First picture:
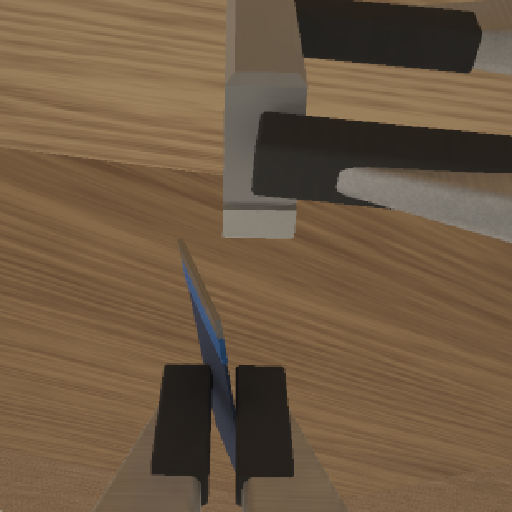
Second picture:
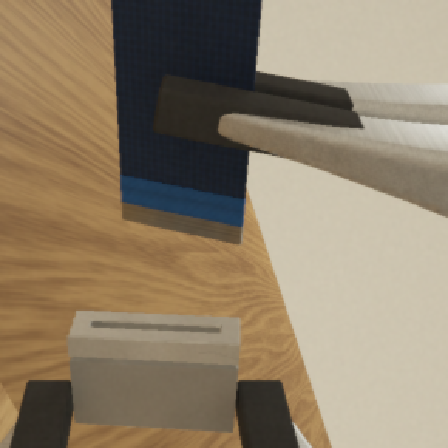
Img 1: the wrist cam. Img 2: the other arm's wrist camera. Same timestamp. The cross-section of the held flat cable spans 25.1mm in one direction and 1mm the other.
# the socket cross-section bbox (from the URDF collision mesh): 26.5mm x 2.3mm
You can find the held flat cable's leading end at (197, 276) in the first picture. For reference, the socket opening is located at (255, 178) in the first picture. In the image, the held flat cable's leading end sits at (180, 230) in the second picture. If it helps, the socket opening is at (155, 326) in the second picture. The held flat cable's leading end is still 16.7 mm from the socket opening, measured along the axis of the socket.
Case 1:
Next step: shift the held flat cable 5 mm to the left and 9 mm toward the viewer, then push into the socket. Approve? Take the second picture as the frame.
Not yet. Swing the held flat cable's back end 8° away from the viewer, pivoting on its tip. Twist it 17° anticlockwise, as seen from its back end. Then make that move, and guide it straight in.

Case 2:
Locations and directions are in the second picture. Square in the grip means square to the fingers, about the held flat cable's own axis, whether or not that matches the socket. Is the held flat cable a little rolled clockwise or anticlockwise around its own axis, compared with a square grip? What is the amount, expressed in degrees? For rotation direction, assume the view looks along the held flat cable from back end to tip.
Clockwise, 17°

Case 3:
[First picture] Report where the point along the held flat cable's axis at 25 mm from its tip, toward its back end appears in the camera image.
(216, 378)

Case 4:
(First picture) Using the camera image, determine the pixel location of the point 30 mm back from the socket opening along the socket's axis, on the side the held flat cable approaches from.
(249, 320)

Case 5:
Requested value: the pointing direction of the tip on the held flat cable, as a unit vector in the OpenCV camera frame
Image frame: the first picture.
[-0.14, -0.72, -0.68]

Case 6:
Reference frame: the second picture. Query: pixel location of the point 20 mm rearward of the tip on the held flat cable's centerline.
(182, 135)

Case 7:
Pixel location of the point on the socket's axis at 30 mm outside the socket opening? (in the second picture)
(154, 183)

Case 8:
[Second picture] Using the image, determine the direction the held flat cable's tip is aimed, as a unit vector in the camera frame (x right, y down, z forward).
[0.02, 0.72, 0.70]

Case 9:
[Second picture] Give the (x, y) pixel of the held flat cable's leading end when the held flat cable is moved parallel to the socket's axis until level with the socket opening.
(179, 303)

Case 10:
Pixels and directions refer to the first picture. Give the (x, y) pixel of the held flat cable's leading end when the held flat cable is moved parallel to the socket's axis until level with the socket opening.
(196, 191)

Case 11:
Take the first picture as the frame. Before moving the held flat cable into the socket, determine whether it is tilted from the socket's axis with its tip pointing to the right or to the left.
Left
